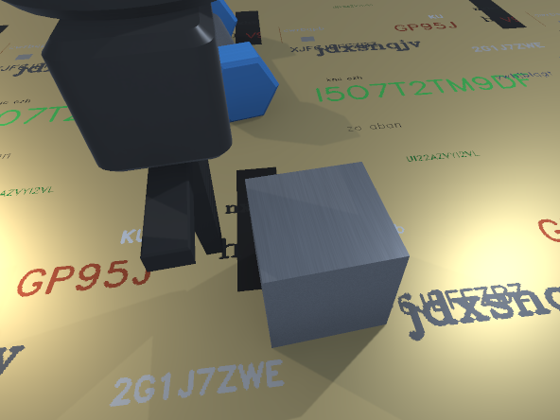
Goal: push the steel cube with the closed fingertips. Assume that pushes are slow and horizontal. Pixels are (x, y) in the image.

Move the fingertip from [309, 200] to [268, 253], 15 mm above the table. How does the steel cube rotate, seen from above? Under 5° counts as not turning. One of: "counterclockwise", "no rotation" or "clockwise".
counterclockwise

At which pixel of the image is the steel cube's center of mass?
[317, 253]

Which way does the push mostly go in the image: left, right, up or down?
down
